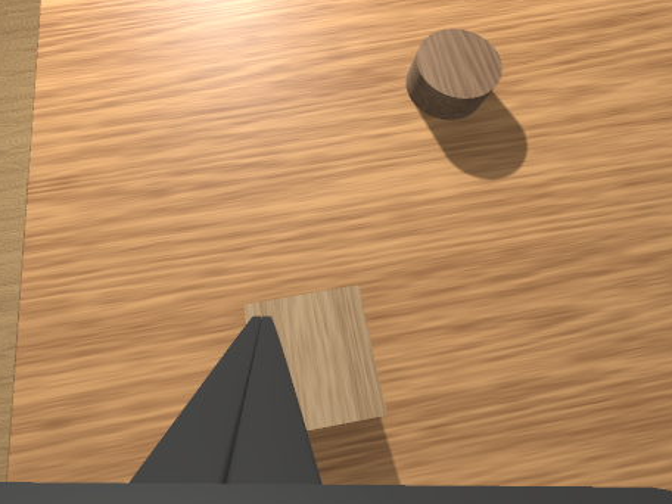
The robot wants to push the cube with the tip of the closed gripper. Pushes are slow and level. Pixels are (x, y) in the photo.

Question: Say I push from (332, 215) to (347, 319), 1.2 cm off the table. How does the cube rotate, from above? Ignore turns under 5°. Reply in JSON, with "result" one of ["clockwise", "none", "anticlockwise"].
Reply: {"result": "clockwise"}
